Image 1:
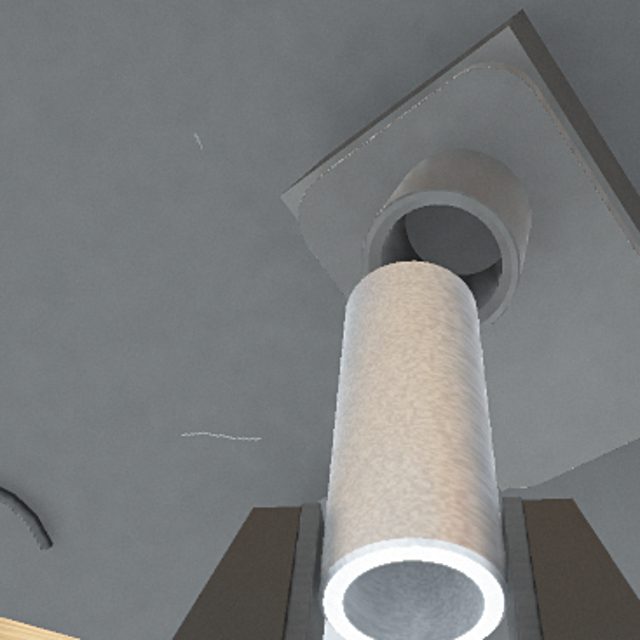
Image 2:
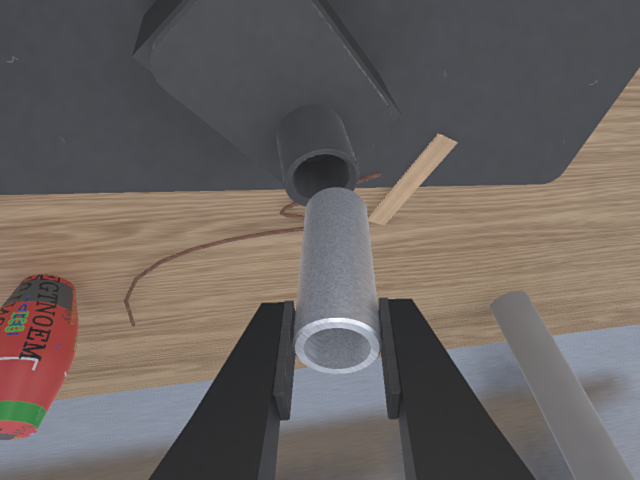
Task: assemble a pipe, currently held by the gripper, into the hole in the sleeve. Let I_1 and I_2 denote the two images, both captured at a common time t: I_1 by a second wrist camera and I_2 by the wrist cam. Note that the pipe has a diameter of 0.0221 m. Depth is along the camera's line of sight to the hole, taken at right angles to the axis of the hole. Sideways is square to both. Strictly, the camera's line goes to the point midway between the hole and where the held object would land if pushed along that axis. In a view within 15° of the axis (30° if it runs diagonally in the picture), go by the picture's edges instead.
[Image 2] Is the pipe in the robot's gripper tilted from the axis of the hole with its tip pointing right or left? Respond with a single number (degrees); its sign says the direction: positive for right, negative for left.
8.5
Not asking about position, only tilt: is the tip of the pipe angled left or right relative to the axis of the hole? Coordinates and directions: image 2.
right
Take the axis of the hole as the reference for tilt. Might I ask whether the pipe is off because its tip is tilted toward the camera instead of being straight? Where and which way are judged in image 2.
No
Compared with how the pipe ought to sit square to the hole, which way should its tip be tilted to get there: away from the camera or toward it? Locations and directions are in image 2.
Toward it
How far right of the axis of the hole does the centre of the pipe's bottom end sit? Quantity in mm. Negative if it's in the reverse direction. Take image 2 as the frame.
1.8
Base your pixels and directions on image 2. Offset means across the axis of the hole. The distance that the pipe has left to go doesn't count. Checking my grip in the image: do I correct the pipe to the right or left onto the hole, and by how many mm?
Left, 1.8 mm
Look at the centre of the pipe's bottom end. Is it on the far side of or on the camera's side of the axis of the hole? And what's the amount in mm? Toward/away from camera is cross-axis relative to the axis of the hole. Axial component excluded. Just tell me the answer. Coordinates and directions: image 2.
camera's side, 1.3 mm
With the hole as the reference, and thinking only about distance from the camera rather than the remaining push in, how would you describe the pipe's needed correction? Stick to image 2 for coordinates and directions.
Further from the camera
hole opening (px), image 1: (438, 268)
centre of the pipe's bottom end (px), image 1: (411, 317)
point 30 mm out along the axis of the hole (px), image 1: (408, 334)
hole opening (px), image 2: (322, 181)
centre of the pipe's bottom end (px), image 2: (336, 214)
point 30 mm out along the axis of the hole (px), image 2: (337, 238)
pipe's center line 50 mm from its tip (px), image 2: (336, 324)
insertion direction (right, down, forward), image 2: [-0.17, -0.75, 0.64]
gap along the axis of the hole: 19.9 mm
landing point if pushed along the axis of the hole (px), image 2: (326, 177)
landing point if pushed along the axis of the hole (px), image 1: (430, 275)
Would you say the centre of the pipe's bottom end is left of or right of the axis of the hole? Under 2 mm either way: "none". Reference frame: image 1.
none
